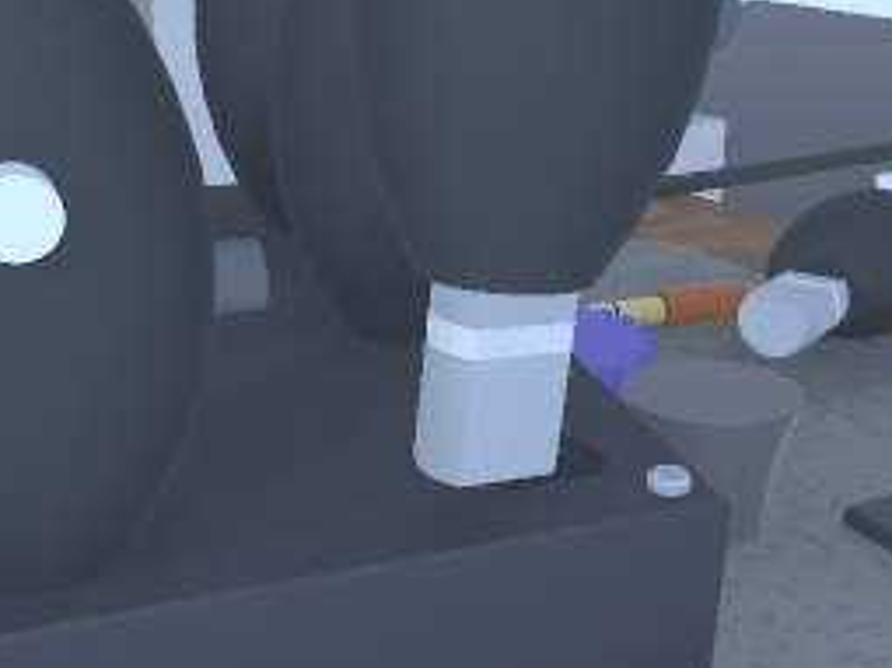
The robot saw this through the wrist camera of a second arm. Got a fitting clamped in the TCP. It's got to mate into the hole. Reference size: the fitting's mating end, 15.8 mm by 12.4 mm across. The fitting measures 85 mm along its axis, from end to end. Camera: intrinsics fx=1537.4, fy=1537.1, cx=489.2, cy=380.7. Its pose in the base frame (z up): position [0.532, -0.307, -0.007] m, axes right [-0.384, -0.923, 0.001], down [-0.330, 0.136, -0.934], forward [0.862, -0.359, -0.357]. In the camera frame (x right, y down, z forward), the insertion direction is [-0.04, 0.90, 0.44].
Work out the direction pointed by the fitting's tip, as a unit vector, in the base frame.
[-0.02, 0.13, -0.99]
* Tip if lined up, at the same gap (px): [544, 417]
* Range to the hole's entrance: 18.5 cm
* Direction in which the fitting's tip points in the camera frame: [-0.11, 0.95, 0.29]
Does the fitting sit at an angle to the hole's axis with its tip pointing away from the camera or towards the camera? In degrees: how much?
Towards, 10°
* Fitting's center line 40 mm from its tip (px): [527, 105]
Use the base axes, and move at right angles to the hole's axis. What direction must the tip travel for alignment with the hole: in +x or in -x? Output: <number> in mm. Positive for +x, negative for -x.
8.7
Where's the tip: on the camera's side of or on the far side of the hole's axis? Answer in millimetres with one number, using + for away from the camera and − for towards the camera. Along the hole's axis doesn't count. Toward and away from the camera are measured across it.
-12.7
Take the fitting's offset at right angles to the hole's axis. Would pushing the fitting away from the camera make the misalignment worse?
No
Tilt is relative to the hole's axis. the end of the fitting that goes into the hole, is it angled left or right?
left
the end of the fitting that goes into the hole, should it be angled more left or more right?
right
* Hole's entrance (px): [541, 463]
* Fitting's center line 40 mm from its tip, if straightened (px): [499, 116]
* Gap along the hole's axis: 6.3 mm
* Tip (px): [484, 466]
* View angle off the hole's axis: 61°
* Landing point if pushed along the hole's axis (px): [481, 515]
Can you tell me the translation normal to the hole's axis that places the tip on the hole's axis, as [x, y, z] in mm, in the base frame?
[8.7, -11.3, 0.9]
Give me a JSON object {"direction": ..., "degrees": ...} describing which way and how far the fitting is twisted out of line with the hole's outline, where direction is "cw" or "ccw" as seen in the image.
{"direction": "ccw", "degrees": 12}
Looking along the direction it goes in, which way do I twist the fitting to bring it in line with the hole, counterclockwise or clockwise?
Twist it 12° clockwise.
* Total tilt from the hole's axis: 10°
